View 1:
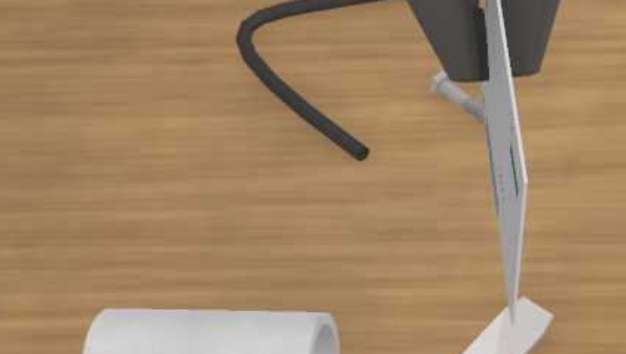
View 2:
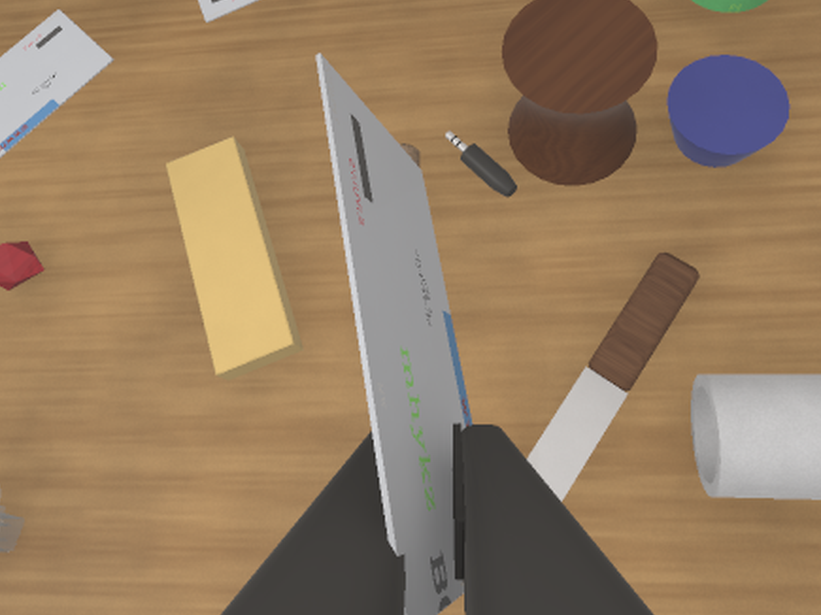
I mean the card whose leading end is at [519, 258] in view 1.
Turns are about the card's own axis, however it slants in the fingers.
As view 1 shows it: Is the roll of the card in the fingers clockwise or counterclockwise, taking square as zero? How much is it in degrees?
17.2 degrees clockwise
